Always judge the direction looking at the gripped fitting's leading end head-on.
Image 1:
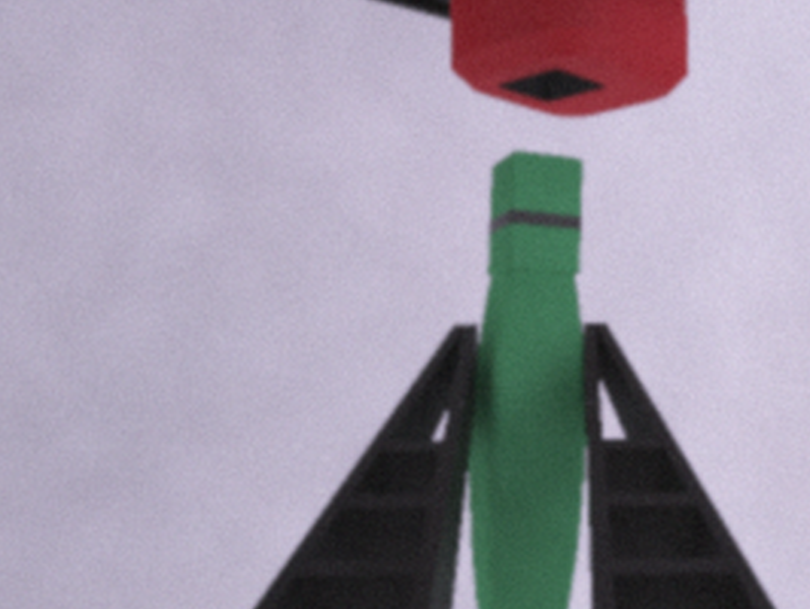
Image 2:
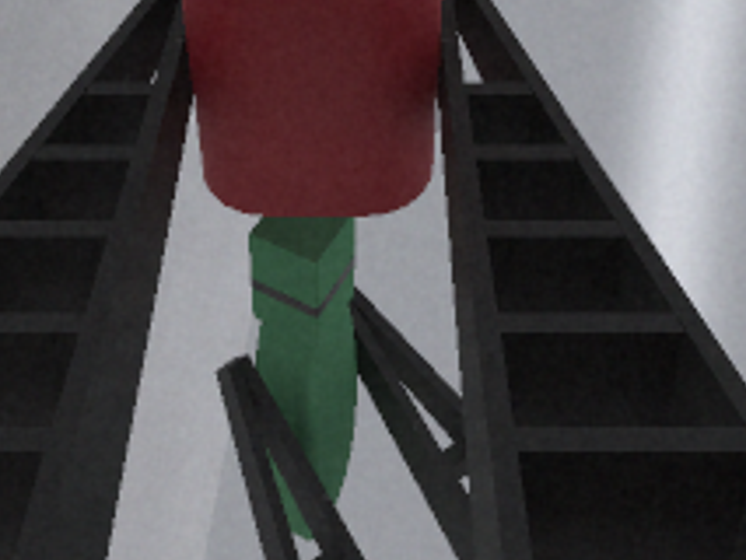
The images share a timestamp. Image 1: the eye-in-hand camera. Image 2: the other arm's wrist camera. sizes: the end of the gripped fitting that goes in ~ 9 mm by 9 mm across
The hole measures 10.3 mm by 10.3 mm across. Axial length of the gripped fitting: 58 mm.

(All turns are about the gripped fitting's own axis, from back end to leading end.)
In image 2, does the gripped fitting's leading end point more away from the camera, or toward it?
toward
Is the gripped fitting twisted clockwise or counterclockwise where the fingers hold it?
counterclockwise
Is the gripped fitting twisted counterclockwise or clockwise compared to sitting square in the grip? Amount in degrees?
22.4° counterclockwise
